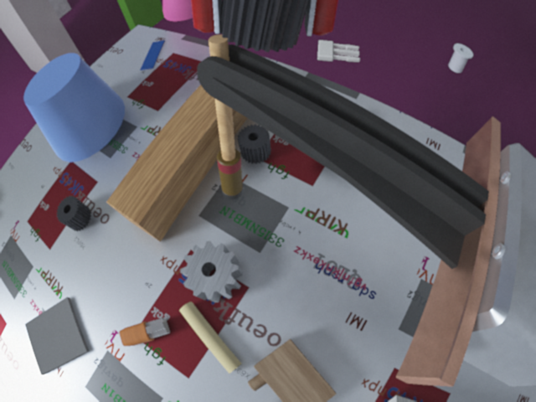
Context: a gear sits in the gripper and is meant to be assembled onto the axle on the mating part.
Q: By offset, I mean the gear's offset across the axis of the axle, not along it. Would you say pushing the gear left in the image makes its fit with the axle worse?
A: No

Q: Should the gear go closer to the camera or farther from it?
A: Farther

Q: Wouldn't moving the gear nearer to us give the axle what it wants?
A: No

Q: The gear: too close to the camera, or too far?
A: Too close

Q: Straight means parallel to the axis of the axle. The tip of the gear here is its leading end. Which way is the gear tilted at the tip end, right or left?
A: Left

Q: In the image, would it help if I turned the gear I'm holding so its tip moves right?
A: Yes
